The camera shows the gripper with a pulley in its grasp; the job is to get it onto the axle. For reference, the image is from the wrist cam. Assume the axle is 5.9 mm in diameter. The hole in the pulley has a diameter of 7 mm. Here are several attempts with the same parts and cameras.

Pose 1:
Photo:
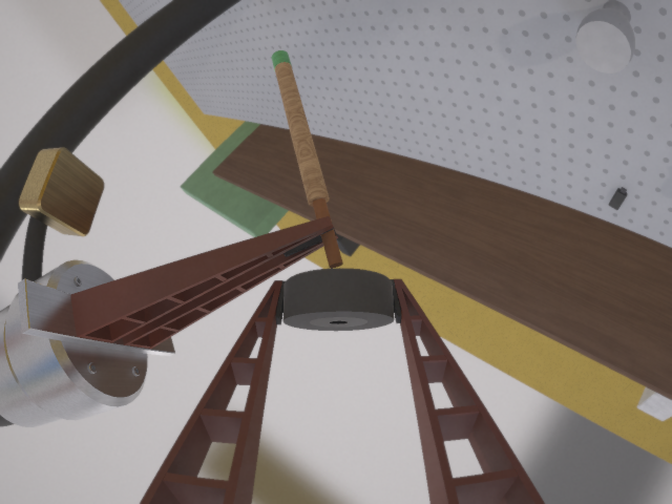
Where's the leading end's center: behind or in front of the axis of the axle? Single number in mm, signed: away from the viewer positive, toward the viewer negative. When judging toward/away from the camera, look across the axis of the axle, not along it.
-4.2
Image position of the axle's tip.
(336, 265)
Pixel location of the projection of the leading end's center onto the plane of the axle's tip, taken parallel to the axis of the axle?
(332, 263)

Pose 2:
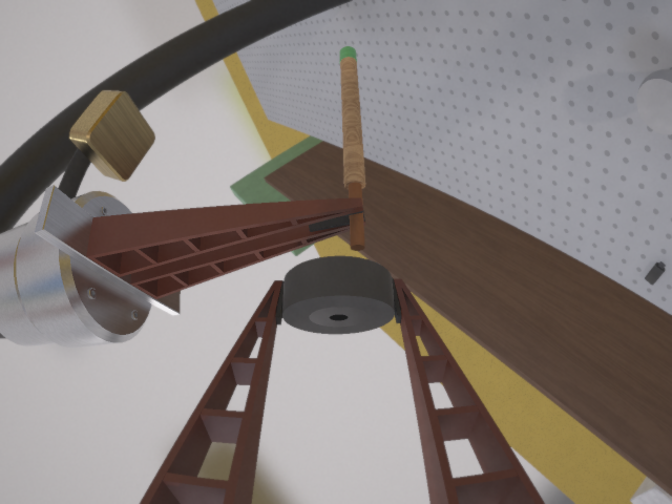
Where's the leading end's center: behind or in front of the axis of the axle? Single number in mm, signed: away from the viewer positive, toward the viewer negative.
1.8
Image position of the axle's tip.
(357, 247)
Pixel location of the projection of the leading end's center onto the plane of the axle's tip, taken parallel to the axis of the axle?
(337, 250)

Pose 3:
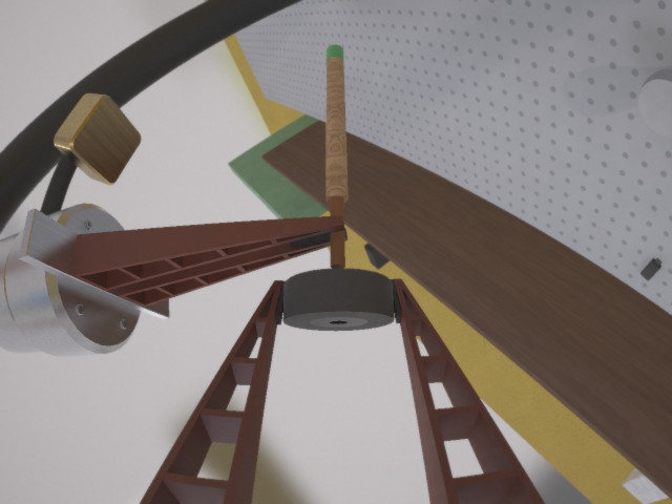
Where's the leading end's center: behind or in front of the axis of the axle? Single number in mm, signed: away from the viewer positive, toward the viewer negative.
0.0
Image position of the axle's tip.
(337, 266)
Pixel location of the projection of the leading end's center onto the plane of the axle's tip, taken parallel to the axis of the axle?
(337, 266)
